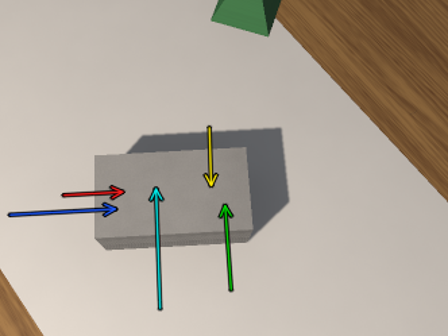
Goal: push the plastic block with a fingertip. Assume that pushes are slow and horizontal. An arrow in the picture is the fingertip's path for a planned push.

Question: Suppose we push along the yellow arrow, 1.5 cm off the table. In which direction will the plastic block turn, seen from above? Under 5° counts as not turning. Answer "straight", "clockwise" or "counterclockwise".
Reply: clockwise
